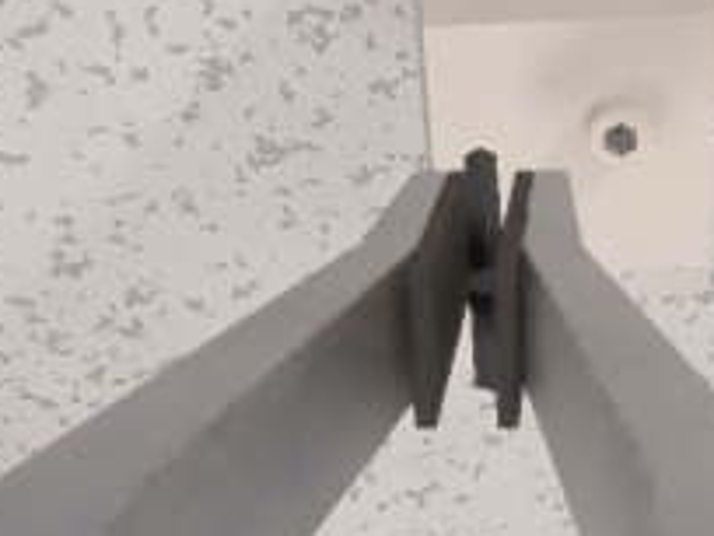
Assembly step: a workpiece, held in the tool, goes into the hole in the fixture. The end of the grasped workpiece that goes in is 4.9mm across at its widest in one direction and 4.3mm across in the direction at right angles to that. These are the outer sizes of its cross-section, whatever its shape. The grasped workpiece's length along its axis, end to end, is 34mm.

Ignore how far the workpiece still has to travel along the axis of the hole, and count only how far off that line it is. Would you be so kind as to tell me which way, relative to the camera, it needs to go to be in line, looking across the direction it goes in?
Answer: Away from the camera
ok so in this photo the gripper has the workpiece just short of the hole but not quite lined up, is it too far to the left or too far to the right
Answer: too far to the left
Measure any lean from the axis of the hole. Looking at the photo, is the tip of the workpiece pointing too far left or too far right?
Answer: It's pointing too far right.
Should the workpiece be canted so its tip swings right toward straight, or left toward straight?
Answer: Left
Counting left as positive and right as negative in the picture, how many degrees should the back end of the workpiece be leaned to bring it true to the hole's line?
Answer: -1.6°
